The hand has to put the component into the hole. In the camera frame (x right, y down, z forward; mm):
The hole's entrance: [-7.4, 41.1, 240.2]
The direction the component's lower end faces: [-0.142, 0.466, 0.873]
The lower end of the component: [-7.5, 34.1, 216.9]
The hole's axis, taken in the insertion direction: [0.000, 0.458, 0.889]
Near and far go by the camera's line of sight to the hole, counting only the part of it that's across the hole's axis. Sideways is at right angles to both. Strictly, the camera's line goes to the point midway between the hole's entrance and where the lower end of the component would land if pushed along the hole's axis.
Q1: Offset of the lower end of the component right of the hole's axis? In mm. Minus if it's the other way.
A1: -0.6
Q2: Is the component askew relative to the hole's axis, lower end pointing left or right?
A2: left
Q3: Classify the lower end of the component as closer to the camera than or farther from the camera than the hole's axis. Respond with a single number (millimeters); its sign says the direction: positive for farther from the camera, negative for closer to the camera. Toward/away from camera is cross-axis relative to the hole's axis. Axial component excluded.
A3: -4.4
